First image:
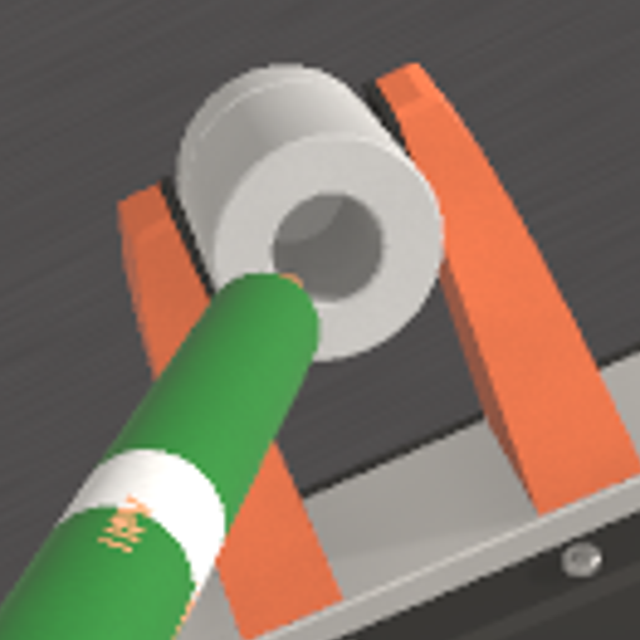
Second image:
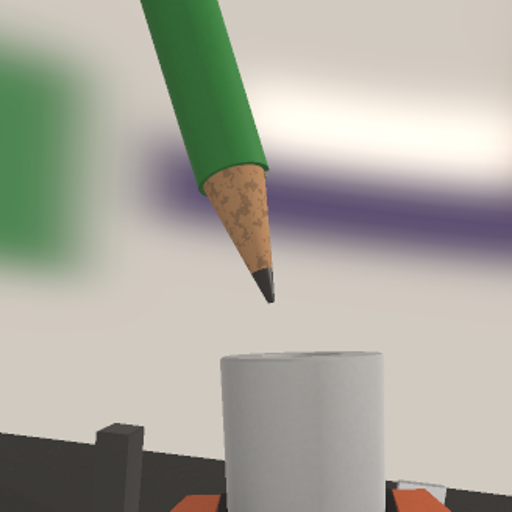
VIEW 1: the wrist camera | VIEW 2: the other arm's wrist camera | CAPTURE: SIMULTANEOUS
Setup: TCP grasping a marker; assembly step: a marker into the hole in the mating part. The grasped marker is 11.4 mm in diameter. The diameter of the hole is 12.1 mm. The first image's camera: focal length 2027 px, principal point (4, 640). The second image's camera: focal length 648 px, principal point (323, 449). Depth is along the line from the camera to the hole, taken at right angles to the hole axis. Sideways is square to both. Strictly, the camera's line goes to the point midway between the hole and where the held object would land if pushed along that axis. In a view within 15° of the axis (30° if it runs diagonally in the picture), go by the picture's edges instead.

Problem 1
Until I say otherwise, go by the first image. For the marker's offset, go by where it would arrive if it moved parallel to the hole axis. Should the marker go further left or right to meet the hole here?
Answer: right
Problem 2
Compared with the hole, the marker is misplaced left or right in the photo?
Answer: Left
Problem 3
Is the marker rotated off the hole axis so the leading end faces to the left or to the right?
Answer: Right
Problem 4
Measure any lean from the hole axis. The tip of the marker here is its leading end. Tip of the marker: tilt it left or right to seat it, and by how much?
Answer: Left by 14°
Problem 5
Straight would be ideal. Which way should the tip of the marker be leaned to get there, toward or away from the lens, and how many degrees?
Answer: Toward the lens, 11°
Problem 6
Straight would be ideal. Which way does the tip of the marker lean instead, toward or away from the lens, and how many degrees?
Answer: Away from the lens, 11°
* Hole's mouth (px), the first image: (327, 251)
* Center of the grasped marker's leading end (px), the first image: (293, 276)
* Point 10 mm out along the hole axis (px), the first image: (344, 279)
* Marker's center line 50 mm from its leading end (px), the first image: (201, 434)
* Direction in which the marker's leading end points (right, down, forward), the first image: [0.28, -0.42, 0.86]
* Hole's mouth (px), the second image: (302, 354)
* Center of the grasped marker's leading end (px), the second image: (271, 302)
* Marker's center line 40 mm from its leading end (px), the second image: (194, 52)
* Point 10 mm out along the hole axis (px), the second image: (300, 288)
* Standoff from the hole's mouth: 8.2 mm
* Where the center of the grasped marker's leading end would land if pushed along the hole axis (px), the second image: (273, 354)
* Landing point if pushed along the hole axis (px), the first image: (281, 253)
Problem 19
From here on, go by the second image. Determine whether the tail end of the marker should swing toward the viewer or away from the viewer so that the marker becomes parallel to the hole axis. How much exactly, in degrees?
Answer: Toward, 10°
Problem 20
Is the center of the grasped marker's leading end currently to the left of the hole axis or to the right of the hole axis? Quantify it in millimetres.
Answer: Left, 4.6 mm
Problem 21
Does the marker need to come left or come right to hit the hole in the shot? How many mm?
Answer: Right, 4.6 mm
